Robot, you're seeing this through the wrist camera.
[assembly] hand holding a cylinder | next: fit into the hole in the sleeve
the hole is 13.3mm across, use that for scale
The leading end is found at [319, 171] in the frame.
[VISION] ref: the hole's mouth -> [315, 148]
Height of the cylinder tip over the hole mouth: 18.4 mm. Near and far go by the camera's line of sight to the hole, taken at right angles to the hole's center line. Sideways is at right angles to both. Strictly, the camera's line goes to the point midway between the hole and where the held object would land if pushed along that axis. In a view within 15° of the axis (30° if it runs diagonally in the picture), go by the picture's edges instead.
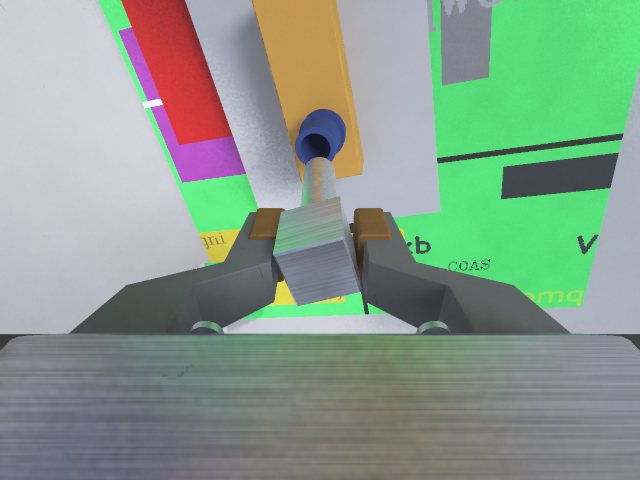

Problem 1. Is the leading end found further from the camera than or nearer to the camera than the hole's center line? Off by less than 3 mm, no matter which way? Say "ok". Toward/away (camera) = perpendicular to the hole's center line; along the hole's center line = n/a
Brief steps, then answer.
Leading end at [319, 171], hole at [315, 148]
Gap along the axis ≈ 18.4 mm
Pushed straight in, it lands at [325, 156]
Its miss has a component of 2.3 px further from the camera
Scale that way ≈ 2.2 px/mm
Offset = 2.3 / 2.2 = 1.0 mm
Answer: ok
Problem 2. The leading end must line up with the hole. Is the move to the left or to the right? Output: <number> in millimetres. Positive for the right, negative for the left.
-5.6
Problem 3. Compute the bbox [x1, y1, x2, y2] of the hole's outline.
[300, 133, 330, 163]
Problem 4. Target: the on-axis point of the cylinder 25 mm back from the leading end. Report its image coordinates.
[319, 200]
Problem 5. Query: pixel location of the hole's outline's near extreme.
[321, 134]
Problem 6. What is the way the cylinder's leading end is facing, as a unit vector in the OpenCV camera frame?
[0.00, -0.54, 0.84]
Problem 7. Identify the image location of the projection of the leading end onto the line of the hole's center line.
[307, 163]
